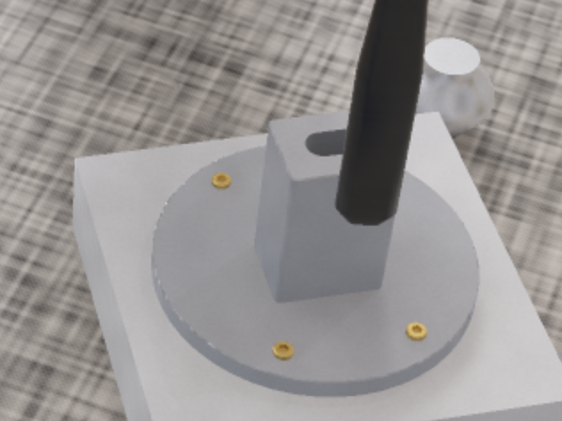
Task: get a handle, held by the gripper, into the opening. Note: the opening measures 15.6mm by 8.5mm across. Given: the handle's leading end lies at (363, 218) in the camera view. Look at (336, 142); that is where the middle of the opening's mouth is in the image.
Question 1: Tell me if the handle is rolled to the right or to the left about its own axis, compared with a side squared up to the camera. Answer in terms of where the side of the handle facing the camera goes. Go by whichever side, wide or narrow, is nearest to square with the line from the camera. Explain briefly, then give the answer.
Across its lower end, its midline runs from (345, 217) to (382, 219)
Square to the camera, that would run from (345, 215) to (382, 221)
So it's rolled about 8° to the right
Answer: Right
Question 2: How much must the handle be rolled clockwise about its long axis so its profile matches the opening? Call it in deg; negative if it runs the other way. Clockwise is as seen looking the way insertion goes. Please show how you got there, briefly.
Across its lower end, its midline runs from (345, 217) to (382, 219)
Matched to the opening, that would run from (346, 220) to (381, 215)
So it's rolled about 16° clockwise
Answer: -16
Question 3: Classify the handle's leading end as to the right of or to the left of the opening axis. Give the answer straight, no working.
Right
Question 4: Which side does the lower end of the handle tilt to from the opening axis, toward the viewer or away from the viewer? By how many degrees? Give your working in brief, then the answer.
If it were straight, the handle would be seen about 45° from end-on
It's seen about 45° from end-on
Its tail end leans 45 - 45 = 0°
Answer: 0°
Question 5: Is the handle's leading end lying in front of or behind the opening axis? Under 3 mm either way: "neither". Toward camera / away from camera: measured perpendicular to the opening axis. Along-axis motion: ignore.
In front
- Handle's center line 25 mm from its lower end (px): (377, 141)
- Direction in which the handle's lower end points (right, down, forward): [-0.01, 0.73, 0.69]
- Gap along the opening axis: 2.5 mm
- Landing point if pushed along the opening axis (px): (362, 225)
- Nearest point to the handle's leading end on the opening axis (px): (337, 135)
